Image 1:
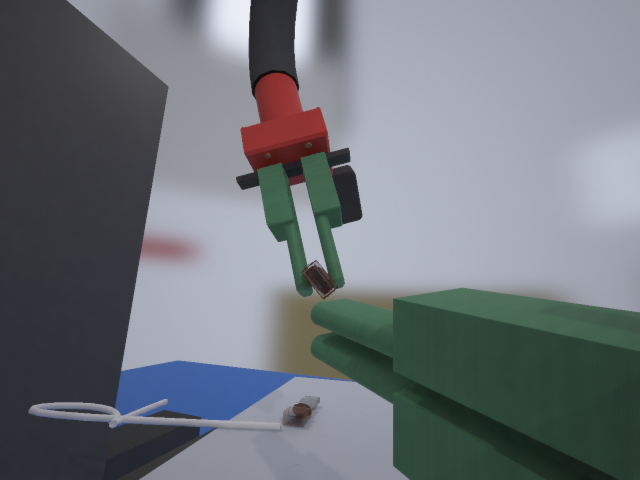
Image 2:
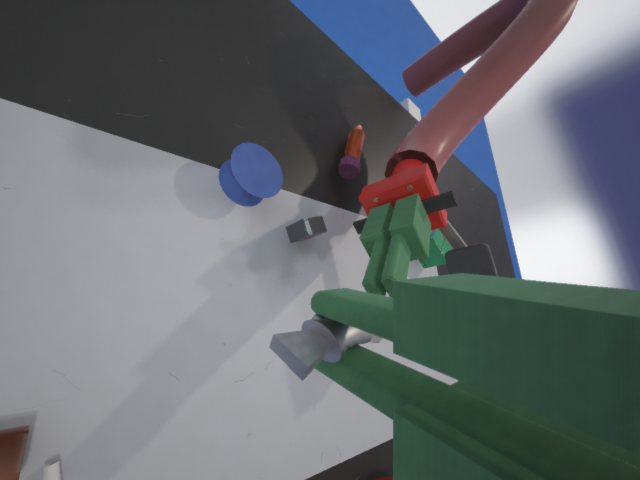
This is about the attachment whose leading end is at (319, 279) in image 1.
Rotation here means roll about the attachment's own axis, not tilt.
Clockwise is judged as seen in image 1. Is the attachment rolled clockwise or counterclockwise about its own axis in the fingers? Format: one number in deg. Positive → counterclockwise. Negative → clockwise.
+25.6
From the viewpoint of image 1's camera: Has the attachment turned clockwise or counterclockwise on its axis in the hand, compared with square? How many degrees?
Counterclockwise, 25.6°
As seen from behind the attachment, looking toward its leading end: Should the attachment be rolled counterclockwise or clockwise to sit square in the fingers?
Counterclockwise
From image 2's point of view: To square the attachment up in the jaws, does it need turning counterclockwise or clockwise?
Counterclockwise
